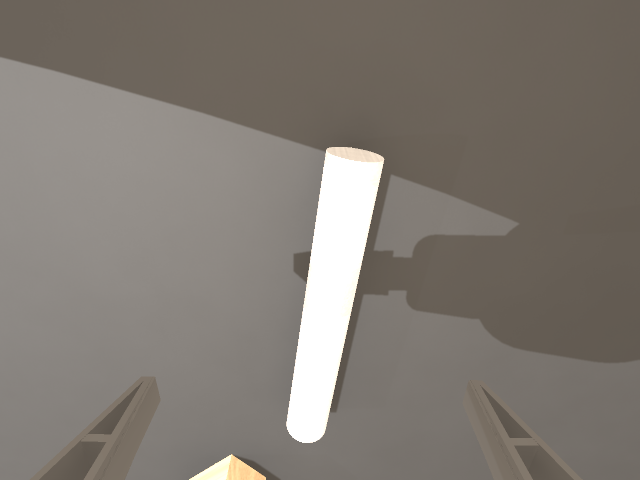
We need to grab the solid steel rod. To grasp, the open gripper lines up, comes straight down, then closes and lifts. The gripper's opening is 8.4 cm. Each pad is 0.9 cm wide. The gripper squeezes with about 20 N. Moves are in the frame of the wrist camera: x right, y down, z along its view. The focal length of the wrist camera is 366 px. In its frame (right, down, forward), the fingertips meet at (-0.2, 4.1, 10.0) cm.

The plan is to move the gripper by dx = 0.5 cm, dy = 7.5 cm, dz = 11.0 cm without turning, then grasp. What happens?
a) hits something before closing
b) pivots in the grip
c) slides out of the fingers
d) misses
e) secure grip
d

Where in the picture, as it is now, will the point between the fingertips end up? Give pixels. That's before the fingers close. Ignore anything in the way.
(324, 442)
